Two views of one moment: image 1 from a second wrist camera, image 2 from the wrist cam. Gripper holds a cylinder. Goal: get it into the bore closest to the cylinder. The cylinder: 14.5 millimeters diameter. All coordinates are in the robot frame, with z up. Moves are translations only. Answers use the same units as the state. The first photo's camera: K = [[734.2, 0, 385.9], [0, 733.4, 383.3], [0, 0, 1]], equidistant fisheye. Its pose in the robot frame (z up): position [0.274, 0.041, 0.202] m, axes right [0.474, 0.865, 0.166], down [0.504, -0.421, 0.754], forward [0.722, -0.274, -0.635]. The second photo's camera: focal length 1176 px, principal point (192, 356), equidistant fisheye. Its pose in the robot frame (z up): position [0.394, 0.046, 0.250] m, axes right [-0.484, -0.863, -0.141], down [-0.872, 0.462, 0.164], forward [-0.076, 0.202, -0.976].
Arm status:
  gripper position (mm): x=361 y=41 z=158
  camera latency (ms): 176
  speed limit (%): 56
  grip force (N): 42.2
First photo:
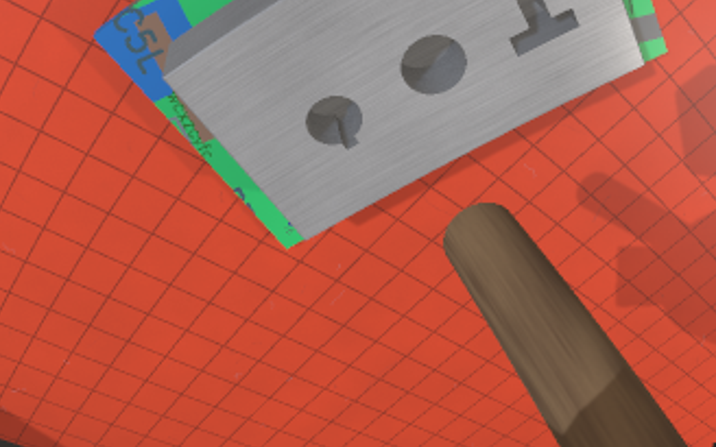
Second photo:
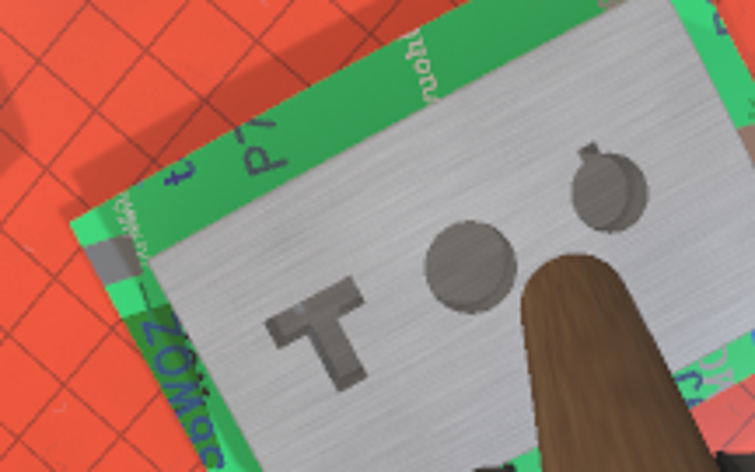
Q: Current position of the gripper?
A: x=361 y=41 z=158

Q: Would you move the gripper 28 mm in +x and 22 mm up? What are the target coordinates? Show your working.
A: Now at x=361 y=41 z=158
Move by x=28 y=0 z=22
x: 361 + 28 = 389
y: 41 + 0 = 41
z: 158 + 22 = 180
Answer: x=389 y=41 z=180
